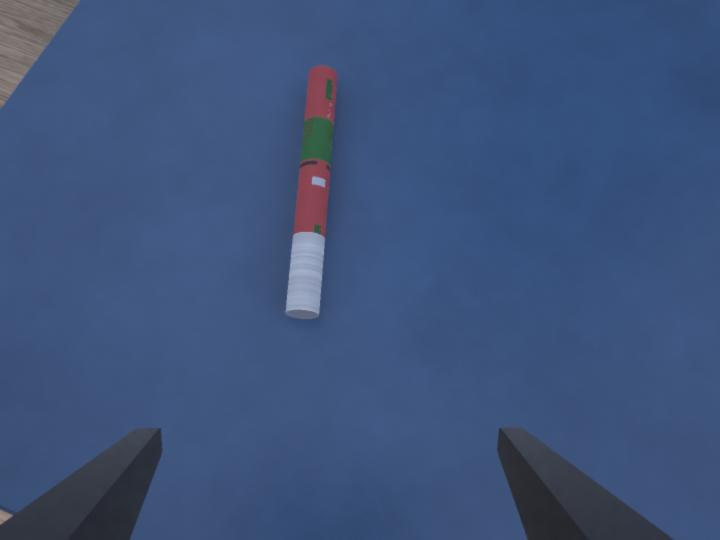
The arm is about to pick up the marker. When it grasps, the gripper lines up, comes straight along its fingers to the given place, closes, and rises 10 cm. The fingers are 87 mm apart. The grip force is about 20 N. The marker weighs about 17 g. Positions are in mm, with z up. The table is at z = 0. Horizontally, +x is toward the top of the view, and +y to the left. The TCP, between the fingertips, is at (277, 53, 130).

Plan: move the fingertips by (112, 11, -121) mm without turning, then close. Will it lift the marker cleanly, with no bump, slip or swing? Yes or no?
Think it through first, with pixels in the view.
Open fingertips: (226, 229) and (398, 231)
Their height above the table: 9 mm
Way in: clear.
The fingers overlap it by 11 mm from their tips.
Width at the pads: 15 mm
Once gripped, the pads press on it head-on.
Weight: about 17 g
Center of mass: (313, 186)
The pads can hold that.
Answer: Yes
